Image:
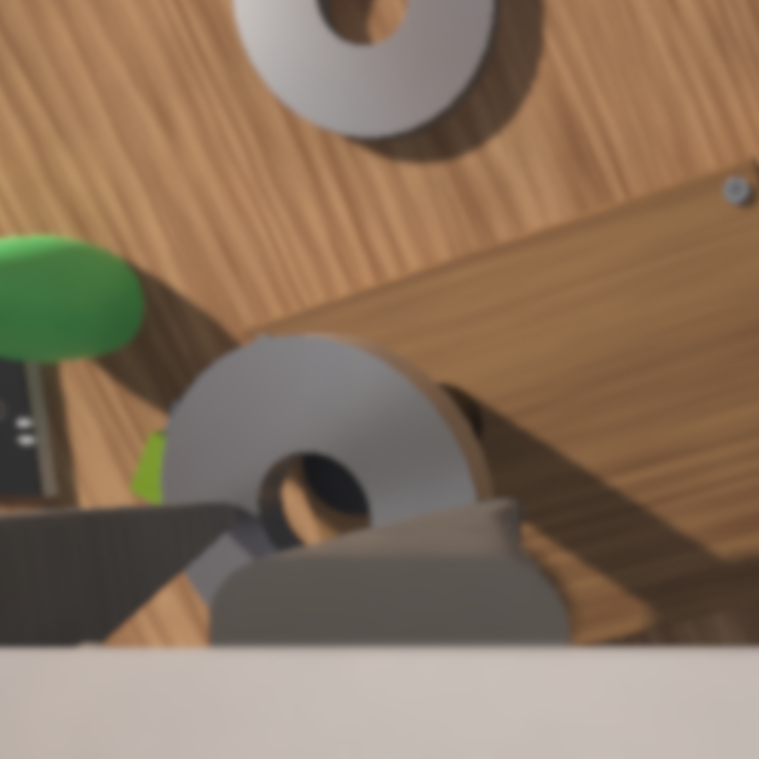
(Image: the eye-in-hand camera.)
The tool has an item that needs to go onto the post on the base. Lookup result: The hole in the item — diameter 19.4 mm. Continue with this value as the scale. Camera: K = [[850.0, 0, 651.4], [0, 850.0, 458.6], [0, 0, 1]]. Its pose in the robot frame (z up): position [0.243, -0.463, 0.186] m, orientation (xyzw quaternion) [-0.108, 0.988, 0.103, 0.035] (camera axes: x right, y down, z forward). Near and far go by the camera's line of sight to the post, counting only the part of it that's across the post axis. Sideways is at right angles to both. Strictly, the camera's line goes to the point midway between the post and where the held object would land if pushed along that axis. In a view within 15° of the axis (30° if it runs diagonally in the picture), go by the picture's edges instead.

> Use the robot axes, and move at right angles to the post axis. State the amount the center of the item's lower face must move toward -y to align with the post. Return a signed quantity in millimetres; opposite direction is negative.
4.9
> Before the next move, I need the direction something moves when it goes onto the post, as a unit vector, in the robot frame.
[0.00, 0.00, -1.00]
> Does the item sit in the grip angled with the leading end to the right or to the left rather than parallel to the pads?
right
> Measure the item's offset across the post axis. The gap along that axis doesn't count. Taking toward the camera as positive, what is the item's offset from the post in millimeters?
-2.5 mm
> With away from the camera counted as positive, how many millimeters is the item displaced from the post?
2.5 mm
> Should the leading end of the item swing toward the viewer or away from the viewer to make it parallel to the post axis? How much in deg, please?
away, 6.0 deg
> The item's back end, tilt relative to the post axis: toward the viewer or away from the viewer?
away
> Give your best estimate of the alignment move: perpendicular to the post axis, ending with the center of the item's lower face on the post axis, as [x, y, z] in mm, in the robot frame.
[0.7, -4.9, 0.0]
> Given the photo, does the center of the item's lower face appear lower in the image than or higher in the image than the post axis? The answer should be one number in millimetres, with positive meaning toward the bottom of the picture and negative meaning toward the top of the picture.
4.3
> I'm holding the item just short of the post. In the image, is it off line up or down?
down
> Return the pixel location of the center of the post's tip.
[352, 465]
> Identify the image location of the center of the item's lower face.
[337, 501]
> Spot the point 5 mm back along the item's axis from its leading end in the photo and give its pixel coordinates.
[319, 510]
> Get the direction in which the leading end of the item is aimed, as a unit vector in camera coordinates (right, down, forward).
[0.20, -0.20, 0.96]
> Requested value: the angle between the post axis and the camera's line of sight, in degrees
27.3 deg
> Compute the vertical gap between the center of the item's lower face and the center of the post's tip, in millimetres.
5.4 mm
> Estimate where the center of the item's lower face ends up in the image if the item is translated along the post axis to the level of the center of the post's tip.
[352, 493]
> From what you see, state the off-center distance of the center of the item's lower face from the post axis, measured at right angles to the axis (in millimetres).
4.9 mm
